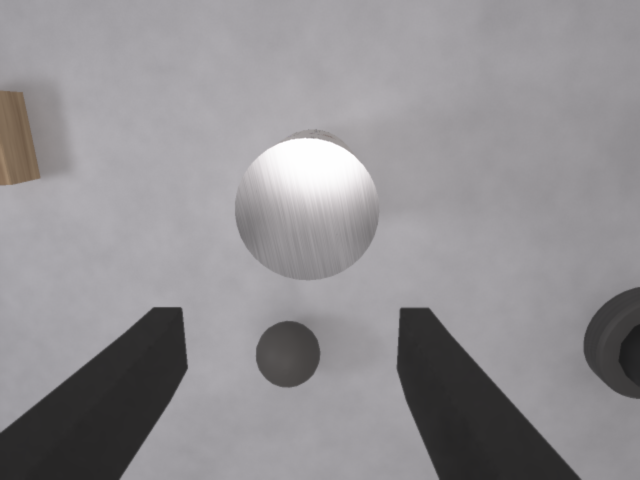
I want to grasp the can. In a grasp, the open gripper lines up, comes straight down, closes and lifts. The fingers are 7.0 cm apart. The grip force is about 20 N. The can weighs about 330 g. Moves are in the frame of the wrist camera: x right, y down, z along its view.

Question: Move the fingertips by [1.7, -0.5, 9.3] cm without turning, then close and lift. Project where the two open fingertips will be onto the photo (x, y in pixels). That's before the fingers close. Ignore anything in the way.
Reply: [269, 291] and [399, 292]

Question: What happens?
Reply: The fingers miss it, and close on air.

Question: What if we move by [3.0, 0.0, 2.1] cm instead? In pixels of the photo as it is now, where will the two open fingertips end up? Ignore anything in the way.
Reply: [281, 326] and [467, 326]

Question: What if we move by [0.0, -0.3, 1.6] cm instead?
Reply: [198, 321] and [390, 321]

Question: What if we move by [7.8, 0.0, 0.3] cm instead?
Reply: [419, 337] and [628, 337]
